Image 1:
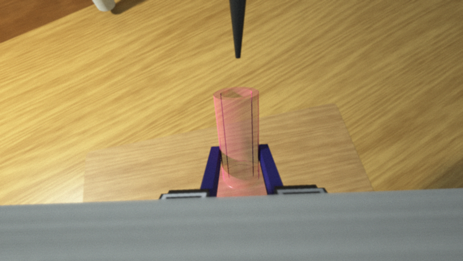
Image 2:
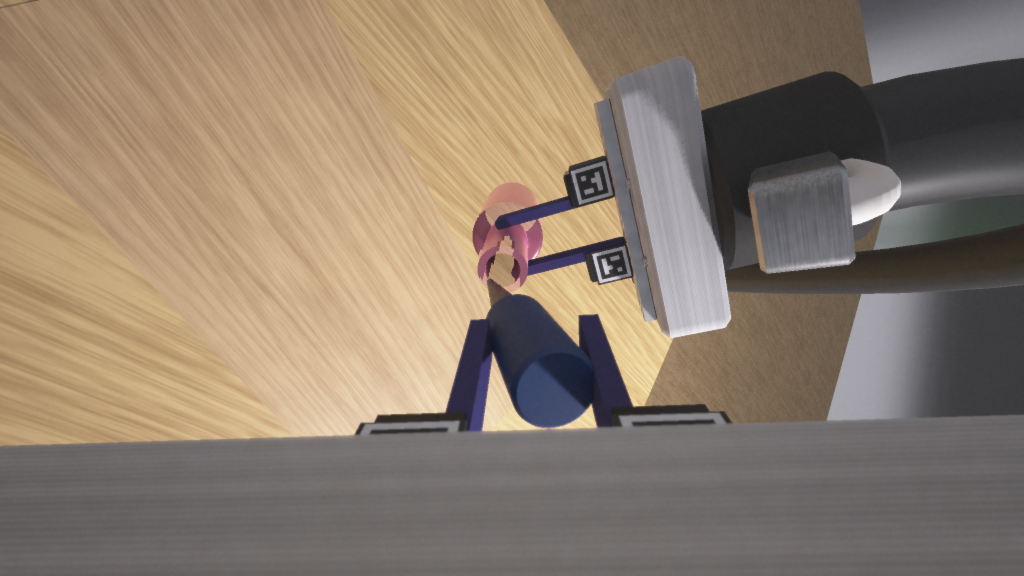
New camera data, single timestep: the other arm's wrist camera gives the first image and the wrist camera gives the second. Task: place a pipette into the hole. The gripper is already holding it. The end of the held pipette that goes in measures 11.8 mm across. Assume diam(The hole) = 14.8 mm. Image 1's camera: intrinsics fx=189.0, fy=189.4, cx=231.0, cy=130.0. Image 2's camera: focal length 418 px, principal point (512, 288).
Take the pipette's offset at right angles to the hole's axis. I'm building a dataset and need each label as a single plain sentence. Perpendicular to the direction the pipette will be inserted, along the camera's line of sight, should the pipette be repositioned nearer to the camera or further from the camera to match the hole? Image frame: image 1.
It should be repositioned nearer to the camera.
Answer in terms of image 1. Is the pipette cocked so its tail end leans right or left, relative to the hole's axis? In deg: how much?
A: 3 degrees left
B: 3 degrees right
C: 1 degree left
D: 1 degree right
B
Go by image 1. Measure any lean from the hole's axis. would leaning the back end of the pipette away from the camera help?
yes
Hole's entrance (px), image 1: (236, 92)
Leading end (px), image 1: (237, 57)
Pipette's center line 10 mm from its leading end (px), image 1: (237, 33)
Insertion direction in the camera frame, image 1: [0.07, 0.88, 0.46]
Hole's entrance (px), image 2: (502, 270)
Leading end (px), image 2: (489, 281)
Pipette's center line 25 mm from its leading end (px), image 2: (500, 299)
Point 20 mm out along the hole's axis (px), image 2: (499, 287)
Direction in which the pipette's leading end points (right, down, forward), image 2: [-0.19, -0.25, 0.95]
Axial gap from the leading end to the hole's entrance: 14.9 mm
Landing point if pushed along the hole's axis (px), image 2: (492, 268)
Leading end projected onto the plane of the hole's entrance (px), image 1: (239, 90)
